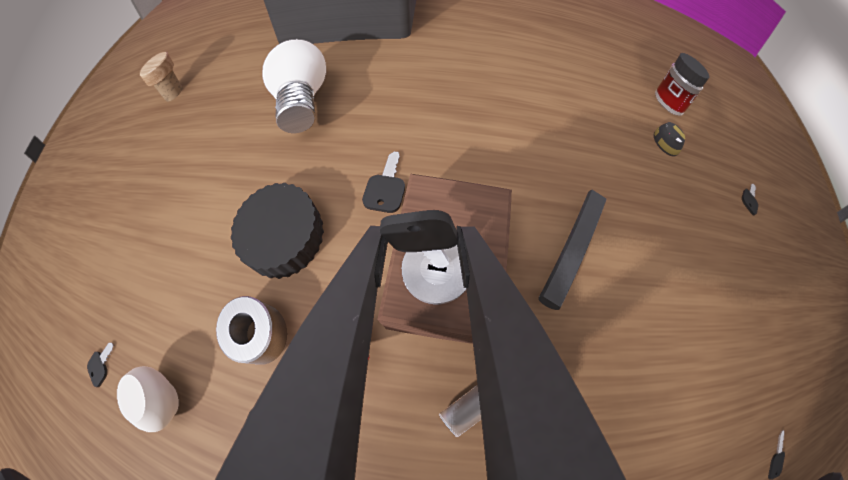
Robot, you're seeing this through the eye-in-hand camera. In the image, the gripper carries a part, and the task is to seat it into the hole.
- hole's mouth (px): [437, 268]
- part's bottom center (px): [441, 264]
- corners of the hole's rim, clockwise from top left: [428, 263], [447, 267], [446, 272], [427, 269]
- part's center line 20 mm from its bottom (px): [428, 245]
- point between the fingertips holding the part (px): [422, 231]
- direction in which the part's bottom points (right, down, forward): [0.27, 0.40, 0.87]
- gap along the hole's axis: 1.6 mm
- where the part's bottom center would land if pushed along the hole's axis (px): [441, 266]
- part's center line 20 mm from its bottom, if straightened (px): [444, 246]

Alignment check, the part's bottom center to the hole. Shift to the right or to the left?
left

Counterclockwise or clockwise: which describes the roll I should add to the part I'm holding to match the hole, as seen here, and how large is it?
Clockwise, 10°.

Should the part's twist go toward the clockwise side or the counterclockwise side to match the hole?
clockwise

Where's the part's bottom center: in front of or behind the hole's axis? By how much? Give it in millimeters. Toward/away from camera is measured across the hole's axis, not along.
behind, 1.1 mm

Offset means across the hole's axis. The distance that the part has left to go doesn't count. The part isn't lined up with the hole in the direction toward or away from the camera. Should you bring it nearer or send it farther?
Nearer
